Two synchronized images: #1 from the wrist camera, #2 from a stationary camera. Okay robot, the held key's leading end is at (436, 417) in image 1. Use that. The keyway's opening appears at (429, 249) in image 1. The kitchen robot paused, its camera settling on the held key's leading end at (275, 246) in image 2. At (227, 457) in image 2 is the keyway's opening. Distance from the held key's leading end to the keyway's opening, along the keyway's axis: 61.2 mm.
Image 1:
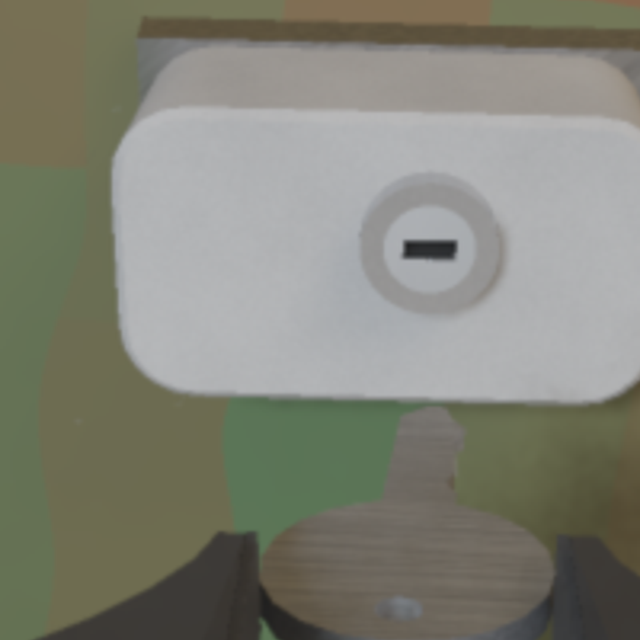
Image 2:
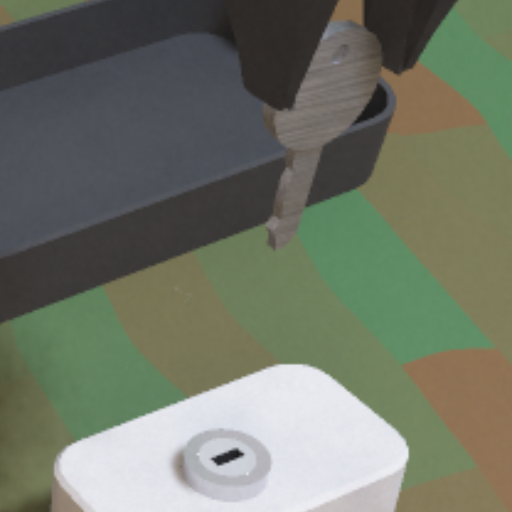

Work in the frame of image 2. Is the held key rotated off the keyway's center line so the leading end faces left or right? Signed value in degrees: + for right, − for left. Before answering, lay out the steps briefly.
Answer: Leading end at (275, 246)
30 mm back along its center line: (313, 118)
If it were straight, that would be at (296, 116)
The difference has a component of 16.8 px right
At about 5.37 px/mm, that's 16.8 / 5.37 = 3.1 mm
Its back end leans asin(3.1 / 30) = 6° that way, so its leading end points left
So: -6

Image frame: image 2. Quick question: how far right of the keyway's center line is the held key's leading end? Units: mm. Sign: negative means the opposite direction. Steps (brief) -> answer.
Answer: Leading end at (275, 246), keyway at (227, 457)
Gap along the axis ≈ 61.2 mm
Pushed straight in, it lands at (238, 467)
Its miss has a component of 12.5 px right
Scale that way ≈ 4.46 px/mm
Offset = 12.5 / 4.46 = 2.8 mm
So: 2.8

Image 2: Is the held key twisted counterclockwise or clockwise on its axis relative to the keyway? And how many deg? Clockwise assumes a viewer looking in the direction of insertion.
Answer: 1 degree counterclockwise

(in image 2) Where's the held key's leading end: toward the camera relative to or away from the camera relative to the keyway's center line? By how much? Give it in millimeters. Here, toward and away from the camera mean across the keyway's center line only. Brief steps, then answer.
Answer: Image 2: leading end at (275, 246), keyway at (227, 457)
Image 1: leading end at (436, 417), keyway at (429, 249)
Let g be the gap along the axis, d the offset away from image 2's camera, and s the offset to the right in image 2
s ≈ 2.8 mm
In image 2 it looks 44.1 mm out along the axis: 0.75 g + 0.66 d = 44.1
In image 1 it looks 0.3 mm across the axis (right is positive): -0.73 d - 0.68 s = 0.3
Solving: g = 61.5 mm, d = -3.0 mm
So: 3.0 mm toward
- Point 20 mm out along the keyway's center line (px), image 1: (430, 304)
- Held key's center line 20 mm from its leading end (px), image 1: (421, 498)
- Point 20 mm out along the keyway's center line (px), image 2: (238, 390)
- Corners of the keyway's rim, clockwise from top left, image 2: (209, 458), (236, 447), (245, 455), (218, 466)
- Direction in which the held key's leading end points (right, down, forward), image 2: [-0.08, 0.77, 0.63]
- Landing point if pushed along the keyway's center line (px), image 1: (431, 222)

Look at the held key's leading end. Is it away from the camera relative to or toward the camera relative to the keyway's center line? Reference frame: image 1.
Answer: Toward

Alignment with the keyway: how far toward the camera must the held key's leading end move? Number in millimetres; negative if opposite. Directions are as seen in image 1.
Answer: -4.2
